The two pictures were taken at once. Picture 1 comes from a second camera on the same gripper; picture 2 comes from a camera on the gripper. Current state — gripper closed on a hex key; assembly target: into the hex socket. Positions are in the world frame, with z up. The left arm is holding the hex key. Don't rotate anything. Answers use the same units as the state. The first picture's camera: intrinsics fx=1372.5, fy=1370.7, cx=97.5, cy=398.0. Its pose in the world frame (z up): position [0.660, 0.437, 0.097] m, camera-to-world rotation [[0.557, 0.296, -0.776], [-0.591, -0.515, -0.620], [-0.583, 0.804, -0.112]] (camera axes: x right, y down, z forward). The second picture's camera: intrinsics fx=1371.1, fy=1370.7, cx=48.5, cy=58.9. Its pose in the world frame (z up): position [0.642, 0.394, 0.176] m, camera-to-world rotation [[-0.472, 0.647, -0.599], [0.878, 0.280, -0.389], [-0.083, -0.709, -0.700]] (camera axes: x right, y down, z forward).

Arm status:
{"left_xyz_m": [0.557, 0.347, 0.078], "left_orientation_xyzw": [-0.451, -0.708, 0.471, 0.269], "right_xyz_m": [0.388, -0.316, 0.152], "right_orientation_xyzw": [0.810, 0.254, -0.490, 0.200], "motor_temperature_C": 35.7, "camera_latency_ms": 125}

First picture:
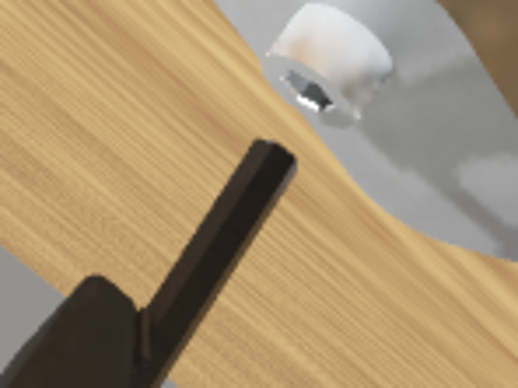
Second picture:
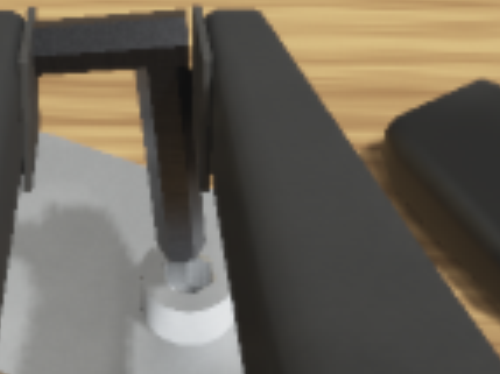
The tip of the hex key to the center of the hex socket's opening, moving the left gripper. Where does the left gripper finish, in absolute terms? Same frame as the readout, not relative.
[0.555, 0.347, 0.070]
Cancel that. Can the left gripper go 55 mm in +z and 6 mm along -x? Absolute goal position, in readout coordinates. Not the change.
[0.551, 0.347, 0.133]
